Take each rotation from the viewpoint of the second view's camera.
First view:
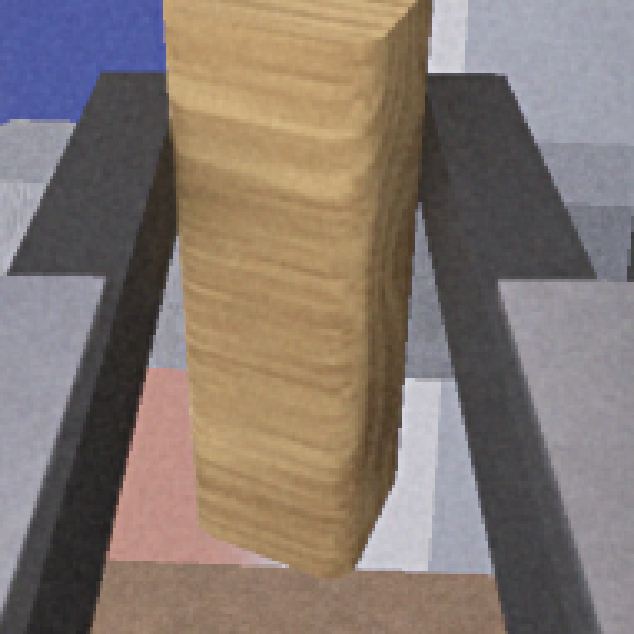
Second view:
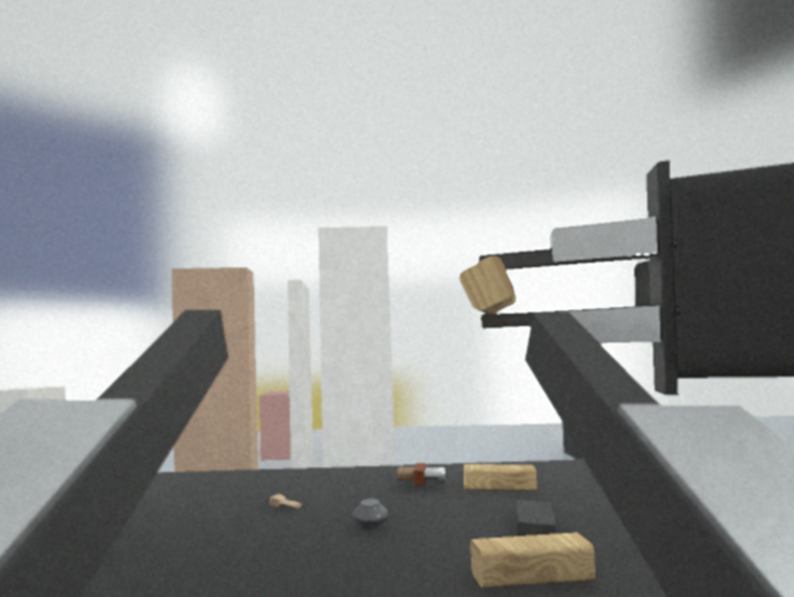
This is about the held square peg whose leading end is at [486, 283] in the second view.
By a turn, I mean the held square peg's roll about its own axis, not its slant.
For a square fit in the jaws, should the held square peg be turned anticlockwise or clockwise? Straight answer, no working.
Clockwise

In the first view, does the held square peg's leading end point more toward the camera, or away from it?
Away
